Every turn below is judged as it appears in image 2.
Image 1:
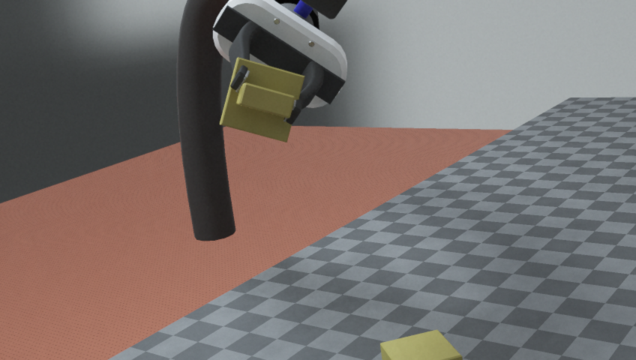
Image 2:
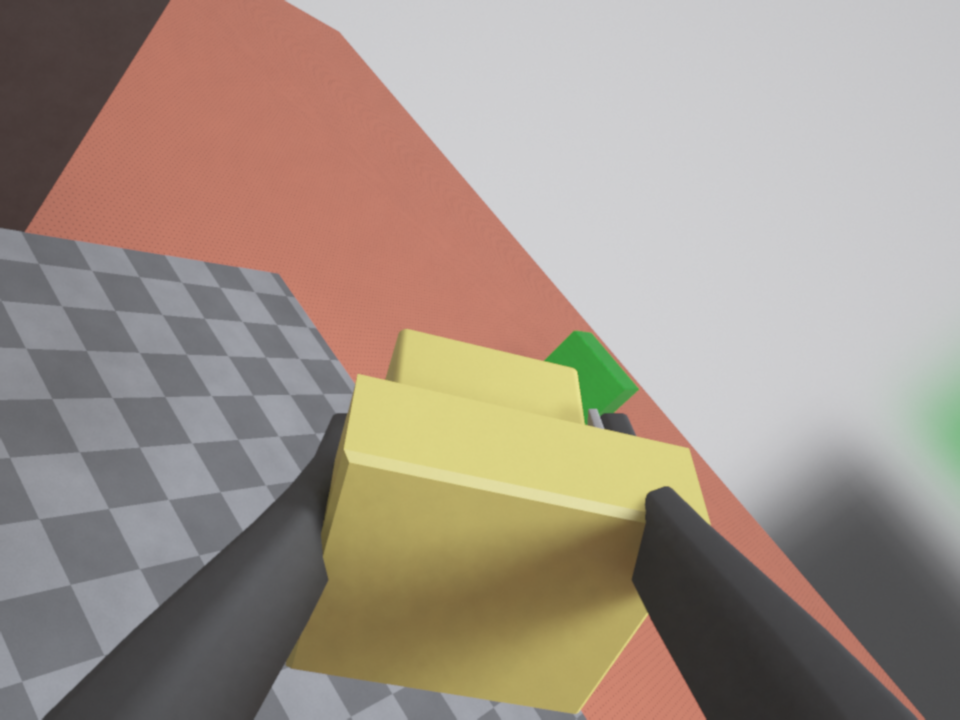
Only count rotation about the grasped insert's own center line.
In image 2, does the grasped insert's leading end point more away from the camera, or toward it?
away
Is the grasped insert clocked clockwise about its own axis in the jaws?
yes
